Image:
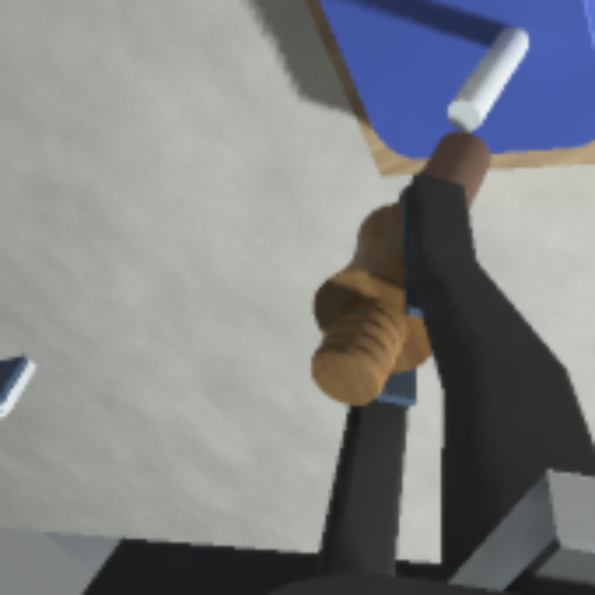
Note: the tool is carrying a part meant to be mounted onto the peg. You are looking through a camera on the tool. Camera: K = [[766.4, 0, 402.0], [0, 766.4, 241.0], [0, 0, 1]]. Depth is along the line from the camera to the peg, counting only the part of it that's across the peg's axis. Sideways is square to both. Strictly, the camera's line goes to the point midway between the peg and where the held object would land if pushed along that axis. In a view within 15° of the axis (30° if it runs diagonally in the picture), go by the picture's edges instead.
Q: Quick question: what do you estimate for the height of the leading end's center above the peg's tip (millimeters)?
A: 3.6
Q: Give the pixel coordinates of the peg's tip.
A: (464, 116)
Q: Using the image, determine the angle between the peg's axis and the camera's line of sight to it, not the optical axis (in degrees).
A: 38
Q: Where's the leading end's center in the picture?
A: (463, 155)
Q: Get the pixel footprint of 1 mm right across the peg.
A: 4.4
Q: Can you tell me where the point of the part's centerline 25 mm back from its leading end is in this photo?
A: (432, 213)
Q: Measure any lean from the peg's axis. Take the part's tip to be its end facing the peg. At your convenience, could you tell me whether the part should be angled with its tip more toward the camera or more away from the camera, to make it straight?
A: Toward
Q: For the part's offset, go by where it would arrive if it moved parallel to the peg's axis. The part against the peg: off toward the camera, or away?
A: away
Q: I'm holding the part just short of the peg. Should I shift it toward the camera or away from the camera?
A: I should shift it toward the camera.
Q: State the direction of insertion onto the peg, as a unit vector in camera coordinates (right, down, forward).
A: [0.40, -0.63, 0.66]
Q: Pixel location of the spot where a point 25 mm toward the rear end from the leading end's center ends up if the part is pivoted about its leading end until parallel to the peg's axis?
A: (421, 222)
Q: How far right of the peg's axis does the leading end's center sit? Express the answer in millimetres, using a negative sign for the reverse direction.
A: 4.8
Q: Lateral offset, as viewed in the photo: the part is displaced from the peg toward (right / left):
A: Right
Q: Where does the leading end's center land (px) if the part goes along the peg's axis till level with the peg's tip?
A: (468, 147)
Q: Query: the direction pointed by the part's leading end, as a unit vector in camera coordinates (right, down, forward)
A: [0.32, -0.56, 0.76]
